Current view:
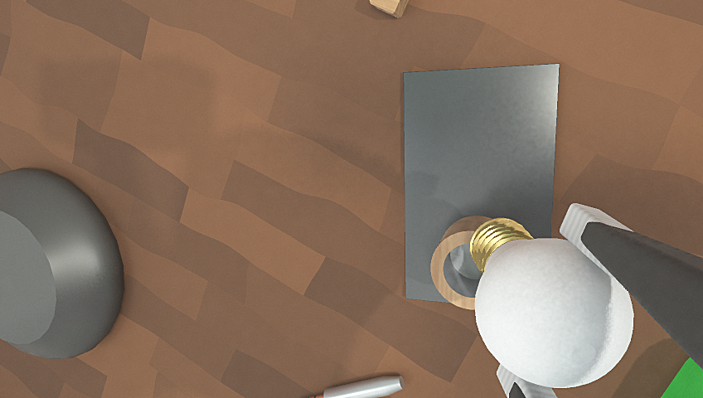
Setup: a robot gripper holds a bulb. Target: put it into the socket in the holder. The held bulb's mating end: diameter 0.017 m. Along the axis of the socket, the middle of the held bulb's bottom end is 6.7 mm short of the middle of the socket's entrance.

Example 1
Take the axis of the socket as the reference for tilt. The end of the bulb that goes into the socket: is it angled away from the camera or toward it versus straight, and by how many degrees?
Toward the camera, 4°
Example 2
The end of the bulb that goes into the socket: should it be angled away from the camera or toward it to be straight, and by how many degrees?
Away from the camera, 4°
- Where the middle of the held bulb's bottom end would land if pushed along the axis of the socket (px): (498, 237)
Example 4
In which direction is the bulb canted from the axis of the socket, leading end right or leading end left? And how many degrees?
Left, 20°
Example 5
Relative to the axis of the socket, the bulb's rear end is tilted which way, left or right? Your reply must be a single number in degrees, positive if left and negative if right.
-20
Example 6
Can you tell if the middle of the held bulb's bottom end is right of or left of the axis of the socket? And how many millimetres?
Right, 5.6 mm
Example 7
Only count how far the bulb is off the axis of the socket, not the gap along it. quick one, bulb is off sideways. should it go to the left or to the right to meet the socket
to the left
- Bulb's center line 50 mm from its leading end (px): (579, 349)
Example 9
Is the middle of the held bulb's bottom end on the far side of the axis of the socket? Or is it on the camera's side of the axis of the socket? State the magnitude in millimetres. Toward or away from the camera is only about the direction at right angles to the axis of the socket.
Camera's side, 12.2 mm
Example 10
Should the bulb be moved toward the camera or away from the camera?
away from the camera
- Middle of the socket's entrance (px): (471, 270)
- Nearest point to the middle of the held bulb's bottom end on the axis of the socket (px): (469, 278)
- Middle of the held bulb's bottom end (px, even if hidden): (497, 243)
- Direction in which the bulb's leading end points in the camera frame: [-0.01, -0.31, 0.95]
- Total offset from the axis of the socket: 13.5 mm
